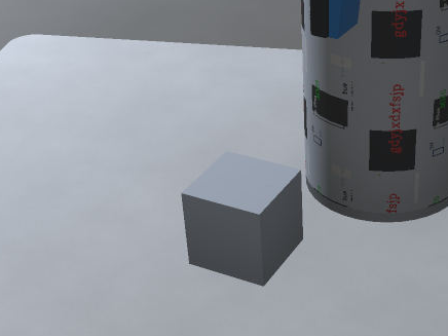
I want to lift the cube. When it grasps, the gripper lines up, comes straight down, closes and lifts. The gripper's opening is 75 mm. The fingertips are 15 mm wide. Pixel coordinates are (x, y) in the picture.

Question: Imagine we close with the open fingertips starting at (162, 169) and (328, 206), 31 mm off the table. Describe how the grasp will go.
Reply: It's held firmly, and lifts cleanly.
